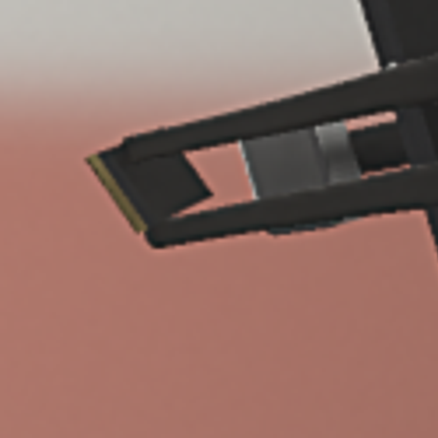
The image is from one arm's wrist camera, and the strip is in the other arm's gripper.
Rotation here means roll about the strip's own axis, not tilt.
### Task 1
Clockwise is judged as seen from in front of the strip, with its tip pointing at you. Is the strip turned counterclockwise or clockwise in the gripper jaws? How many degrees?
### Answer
19° counterclockwise
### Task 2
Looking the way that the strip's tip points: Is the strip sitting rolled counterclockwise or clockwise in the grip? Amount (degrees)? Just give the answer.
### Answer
19° clockwise
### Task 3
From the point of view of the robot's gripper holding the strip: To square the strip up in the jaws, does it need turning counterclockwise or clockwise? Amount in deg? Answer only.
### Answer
19° counterclockwise
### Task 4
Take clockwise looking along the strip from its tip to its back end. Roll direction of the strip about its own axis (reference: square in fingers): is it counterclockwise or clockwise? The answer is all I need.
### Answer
Counterclockwise
